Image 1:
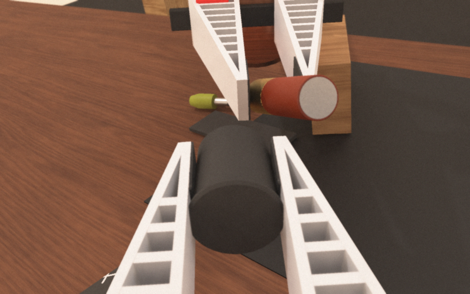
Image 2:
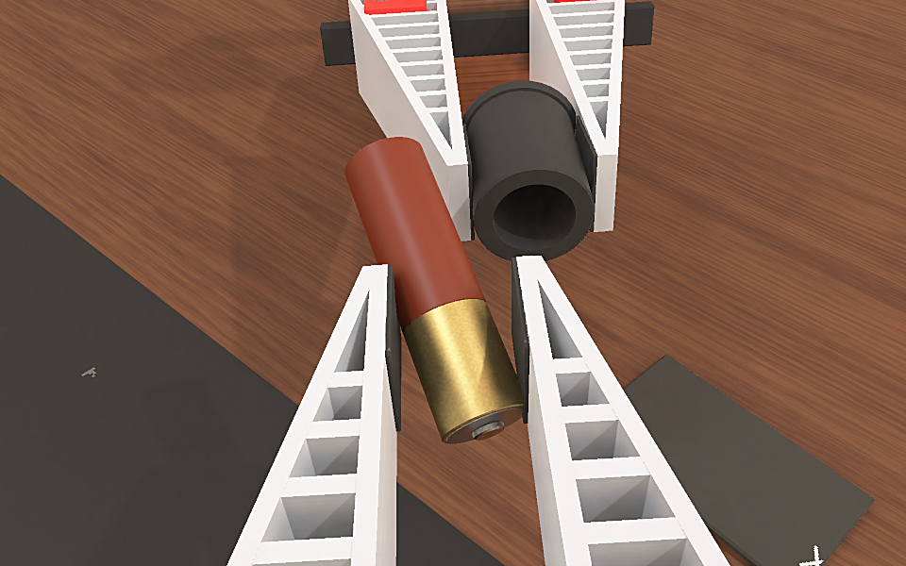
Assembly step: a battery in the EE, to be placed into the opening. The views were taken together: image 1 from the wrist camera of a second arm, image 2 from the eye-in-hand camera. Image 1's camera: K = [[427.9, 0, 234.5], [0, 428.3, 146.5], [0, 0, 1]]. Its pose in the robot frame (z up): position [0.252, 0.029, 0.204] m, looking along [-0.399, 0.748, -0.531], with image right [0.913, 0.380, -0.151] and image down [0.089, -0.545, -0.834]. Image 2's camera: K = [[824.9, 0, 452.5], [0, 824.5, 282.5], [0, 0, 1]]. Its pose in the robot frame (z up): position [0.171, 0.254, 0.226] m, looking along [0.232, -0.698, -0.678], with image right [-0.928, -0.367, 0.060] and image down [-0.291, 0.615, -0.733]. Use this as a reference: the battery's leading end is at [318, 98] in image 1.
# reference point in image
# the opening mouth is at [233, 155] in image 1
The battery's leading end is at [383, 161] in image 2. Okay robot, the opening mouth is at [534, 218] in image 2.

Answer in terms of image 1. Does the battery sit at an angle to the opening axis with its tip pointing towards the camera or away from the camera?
towards

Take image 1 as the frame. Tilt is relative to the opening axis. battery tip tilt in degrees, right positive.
21

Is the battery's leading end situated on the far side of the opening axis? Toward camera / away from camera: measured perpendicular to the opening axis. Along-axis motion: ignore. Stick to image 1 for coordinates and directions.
no

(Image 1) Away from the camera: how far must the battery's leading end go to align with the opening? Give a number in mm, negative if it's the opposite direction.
12.4
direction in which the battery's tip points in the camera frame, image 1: [0.29, 0.12, -0.95]
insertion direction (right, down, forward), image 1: [0.02, 0.55, -0.84]
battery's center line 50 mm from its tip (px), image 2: [486, 426]
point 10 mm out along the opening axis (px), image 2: [540, 251]
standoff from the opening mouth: 3.4 mm
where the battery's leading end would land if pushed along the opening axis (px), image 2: [383, 150]
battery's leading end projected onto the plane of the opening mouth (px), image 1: [320, 103]

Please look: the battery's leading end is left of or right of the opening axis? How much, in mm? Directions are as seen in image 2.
left, 26.6 mm

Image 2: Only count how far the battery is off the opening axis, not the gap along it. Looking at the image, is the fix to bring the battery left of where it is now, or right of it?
The fix is to bring it right.
